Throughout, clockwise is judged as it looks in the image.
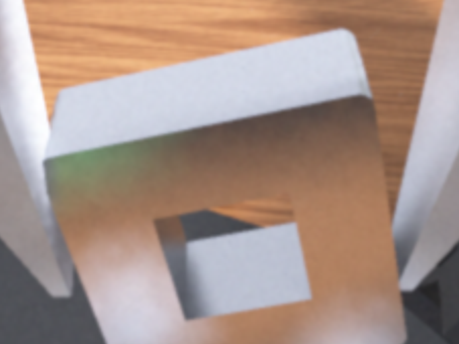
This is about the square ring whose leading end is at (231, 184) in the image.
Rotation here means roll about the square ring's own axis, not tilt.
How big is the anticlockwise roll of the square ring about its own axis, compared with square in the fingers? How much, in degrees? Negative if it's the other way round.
12
